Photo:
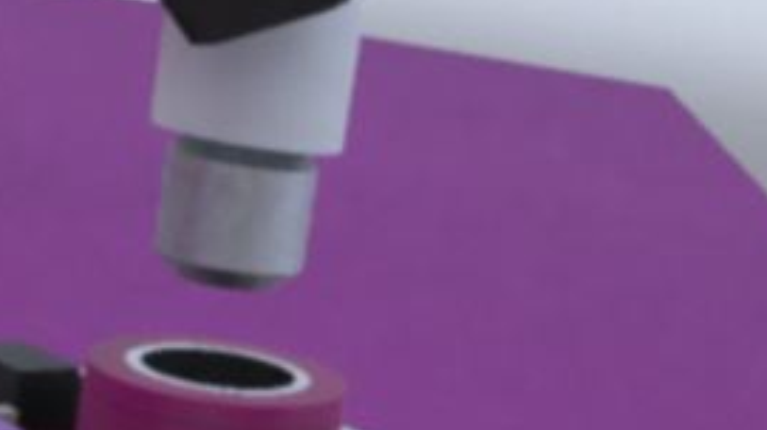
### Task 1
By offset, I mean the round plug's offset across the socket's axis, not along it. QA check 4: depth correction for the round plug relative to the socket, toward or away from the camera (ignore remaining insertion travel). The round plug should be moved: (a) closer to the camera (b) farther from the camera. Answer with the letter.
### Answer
a
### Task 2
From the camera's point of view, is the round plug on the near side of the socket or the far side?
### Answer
The far side.
